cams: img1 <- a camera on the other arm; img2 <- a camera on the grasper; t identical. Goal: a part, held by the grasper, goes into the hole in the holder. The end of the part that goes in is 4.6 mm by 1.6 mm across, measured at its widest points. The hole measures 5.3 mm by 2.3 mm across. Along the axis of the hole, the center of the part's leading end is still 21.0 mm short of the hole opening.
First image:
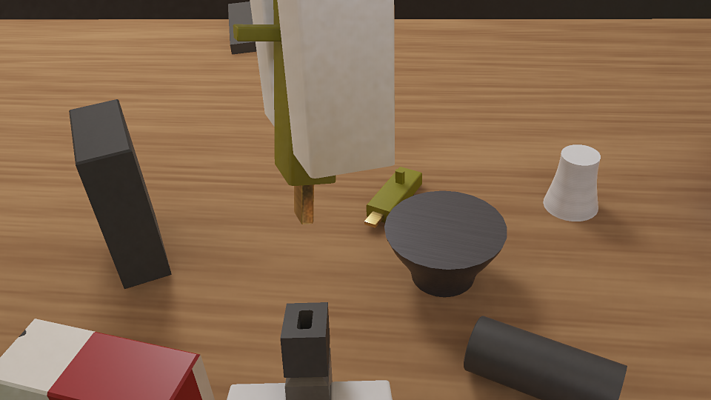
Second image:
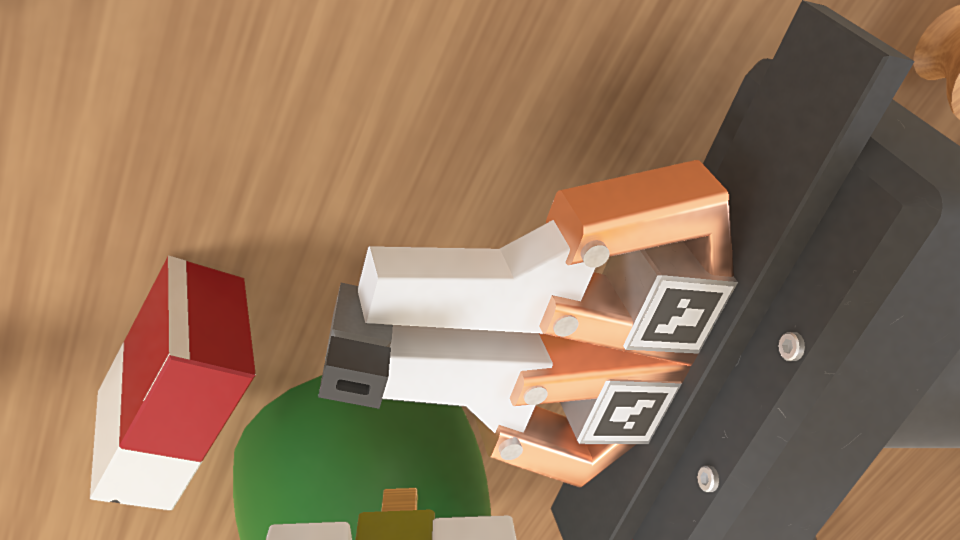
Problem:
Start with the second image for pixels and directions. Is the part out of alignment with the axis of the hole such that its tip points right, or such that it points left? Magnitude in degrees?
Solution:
1.1° right

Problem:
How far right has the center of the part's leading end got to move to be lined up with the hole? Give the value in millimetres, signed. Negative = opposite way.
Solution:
-8.3

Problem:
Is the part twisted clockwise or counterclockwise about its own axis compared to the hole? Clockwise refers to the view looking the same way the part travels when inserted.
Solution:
counterclockwise

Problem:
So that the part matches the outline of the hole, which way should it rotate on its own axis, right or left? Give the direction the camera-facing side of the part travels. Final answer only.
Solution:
right
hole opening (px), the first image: (305, 319)
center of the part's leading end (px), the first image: (303, 217)
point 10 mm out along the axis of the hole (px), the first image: (300, 262)
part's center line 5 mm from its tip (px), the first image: (303, 181)
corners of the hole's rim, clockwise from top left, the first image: (299, 310), (313, 310), (311, 328), (296, 329)
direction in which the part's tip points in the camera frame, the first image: [-0.04, 0.93, 0.36]
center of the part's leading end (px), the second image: (400, 492)
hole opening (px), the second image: (353, 387)
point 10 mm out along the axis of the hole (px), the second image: (347, 433)
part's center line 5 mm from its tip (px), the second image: (398, 520)
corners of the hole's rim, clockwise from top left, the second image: (337, 378), (371, 385), (368, 395), (335, 389)
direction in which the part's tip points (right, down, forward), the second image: [-0.02, -0.50, 0.87]
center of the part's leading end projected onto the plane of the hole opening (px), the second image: (406, 389)
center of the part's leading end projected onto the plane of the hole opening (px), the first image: (312, 350)
